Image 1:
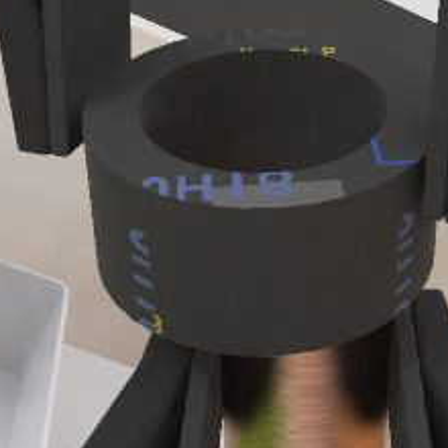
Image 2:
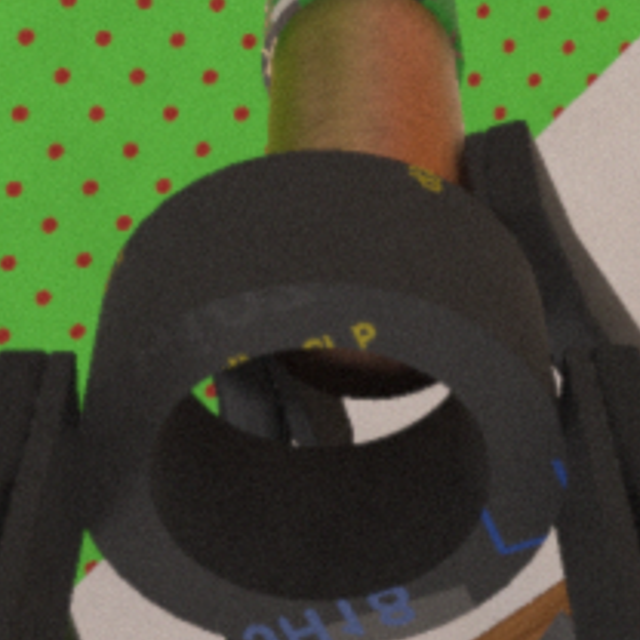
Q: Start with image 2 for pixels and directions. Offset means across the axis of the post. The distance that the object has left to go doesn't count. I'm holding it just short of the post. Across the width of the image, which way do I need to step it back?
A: To the right.
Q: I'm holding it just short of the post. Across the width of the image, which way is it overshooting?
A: To the left.
